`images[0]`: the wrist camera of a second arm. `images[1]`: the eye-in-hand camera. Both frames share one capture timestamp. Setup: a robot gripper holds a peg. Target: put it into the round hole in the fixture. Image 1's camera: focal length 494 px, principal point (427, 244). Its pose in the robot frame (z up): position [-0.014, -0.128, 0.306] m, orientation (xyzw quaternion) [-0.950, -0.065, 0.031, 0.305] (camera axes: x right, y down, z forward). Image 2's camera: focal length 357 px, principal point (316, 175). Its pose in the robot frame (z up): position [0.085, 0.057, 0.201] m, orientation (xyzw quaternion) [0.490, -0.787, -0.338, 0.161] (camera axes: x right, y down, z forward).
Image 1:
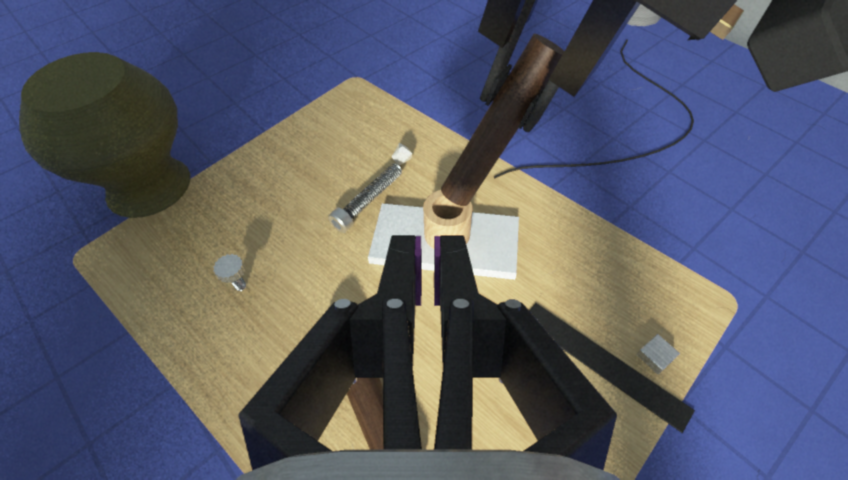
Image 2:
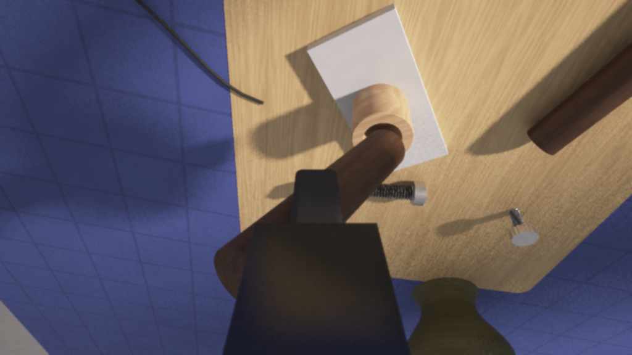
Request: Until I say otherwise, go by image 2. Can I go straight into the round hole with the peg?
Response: Not yet. Swing the peg's rear end 24° to the right and 20° away from the viewer, pivoting on its tip. Move the peg 0.08 cm to the left and 0.55 cm away from the viewer. Then push it straight in.
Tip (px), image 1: (455, 195)
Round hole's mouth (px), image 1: (447, 207)
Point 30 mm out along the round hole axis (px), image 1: (448, 177)
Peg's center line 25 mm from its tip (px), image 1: (473, 166)
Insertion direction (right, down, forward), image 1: [0.02, 0.58, 0.81]
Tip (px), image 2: (384, 149)
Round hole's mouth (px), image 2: (382, 138)
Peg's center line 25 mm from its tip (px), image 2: (364, 167)
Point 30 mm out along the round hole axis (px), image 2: (385, 175)
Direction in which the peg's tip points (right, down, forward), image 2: [0.53, -0.40, 0.75]
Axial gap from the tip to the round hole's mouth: 1.60 cm
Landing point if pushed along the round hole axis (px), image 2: (383, 130)
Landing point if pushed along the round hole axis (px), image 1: (454, 210)
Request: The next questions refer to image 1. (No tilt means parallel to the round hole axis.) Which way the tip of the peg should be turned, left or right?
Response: It should be turned to the right.
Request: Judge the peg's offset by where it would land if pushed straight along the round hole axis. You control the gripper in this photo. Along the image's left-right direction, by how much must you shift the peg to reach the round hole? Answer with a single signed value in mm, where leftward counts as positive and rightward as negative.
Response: +4.8 mm
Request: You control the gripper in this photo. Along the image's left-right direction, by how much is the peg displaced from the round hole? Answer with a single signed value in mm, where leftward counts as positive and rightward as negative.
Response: -4.8 mm
